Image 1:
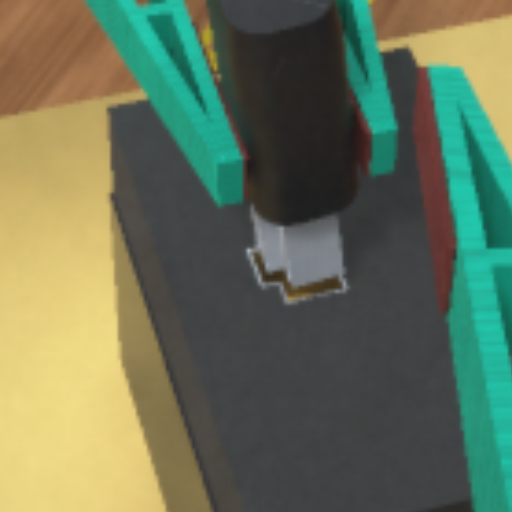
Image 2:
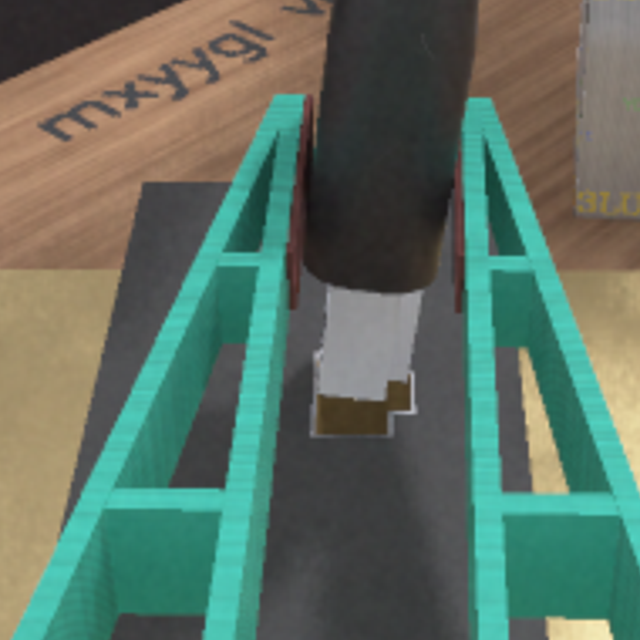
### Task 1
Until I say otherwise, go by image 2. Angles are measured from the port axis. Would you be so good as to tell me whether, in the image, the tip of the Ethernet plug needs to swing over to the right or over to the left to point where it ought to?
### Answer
It needs to swing 7° over to the right.
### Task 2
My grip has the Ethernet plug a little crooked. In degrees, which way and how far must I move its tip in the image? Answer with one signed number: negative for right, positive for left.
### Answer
-7°
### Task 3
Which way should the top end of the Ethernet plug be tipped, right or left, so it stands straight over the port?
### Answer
It should be tipped left.
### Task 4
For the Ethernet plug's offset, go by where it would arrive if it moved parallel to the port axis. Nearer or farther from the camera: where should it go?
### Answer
nearer
